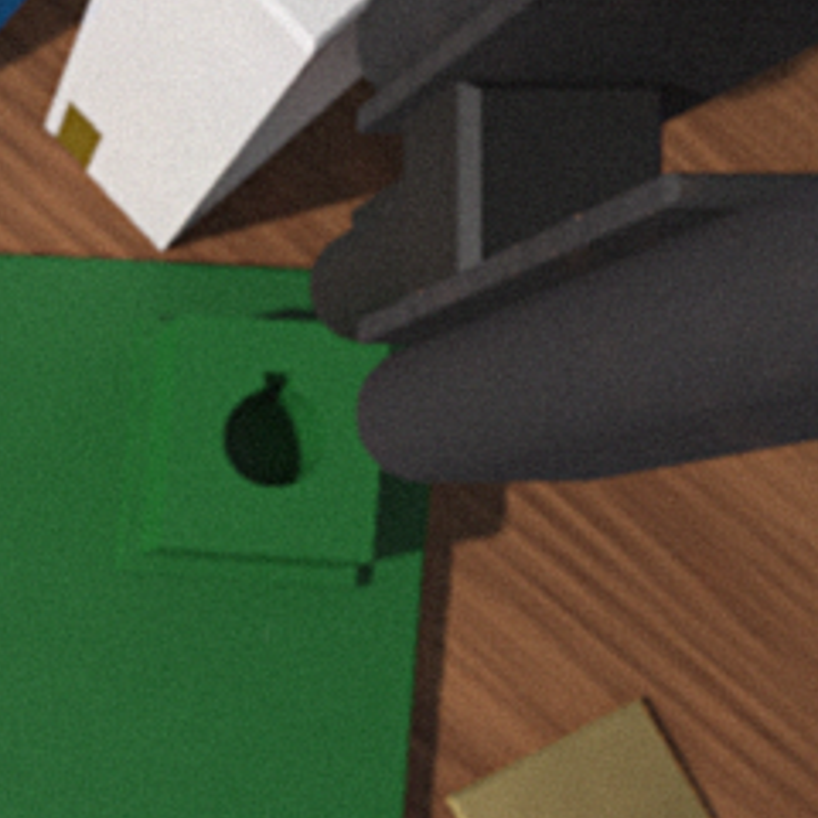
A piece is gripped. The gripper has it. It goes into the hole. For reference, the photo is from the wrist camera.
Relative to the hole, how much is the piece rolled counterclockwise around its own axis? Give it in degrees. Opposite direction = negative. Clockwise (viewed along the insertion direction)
4.7
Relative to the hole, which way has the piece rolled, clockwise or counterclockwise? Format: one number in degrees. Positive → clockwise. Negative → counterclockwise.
-4.7
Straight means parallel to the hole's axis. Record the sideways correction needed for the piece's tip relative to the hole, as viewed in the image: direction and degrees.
Right, 6.4°
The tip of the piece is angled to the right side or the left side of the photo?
It is angled to the left side.
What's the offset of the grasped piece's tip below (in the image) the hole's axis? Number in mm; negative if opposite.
-9.8
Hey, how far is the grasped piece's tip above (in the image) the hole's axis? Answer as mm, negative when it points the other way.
9.8
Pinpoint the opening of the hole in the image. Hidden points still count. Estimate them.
[274, 437]
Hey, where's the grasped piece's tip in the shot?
[366, 286]
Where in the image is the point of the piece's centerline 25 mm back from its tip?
[533, 198]
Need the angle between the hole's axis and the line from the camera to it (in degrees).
17.8 degrees
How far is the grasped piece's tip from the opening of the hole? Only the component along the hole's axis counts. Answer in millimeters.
22.9 mm
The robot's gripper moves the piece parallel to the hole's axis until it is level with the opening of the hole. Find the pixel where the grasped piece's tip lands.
[287, 343]
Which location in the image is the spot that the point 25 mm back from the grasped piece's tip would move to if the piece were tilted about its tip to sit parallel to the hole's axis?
[492, 194]
